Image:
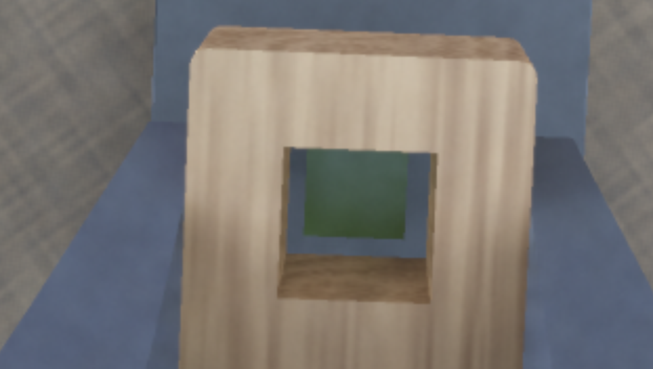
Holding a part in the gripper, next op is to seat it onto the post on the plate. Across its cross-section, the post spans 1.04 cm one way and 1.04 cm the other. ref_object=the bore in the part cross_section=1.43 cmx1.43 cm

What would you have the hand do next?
It's lined up and straight, so slide it straight on.
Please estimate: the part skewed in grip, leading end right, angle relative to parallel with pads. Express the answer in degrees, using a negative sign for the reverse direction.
0.0
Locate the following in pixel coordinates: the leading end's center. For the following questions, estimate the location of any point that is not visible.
[359, 186]
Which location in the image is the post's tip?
[356, 188]
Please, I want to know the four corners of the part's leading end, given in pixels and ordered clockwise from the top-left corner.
[207, 24], [523, 37], [508, 346], [195, 335]
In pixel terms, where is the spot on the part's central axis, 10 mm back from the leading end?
[357, 215]
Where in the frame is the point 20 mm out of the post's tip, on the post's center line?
[353, 249]
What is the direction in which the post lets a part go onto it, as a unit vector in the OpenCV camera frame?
[-0.02, -0.06, 1.00]
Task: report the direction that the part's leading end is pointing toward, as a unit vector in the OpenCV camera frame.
[-0.02, -0.06, 1.00]
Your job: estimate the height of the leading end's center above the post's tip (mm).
2.3 mm
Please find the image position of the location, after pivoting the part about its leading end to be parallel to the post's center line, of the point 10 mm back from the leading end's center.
[357, 215]
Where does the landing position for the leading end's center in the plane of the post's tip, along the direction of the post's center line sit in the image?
[359, 180]
